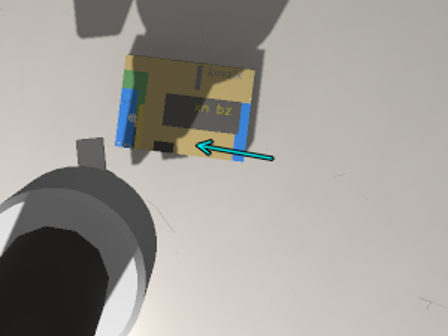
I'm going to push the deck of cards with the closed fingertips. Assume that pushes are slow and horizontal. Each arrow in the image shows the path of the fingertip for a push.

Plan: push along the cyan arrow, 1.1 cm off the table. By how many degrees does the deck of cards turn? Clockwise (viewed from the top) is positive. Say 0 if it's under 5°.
17

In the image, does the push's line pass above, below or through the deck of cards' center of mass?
Below it

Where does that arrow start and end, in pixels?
From [271, 158] to [198, 145]
